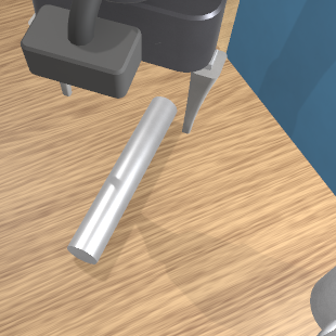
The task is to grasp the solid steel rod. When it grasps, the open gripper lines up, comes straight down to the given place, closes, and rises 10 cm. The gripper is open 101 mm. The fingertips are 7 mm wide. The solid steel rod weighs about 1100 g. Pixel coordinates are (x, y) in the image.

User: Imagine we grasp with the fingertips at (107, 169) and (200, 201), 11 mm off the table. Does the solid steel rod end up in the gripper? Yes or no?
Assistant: Yes
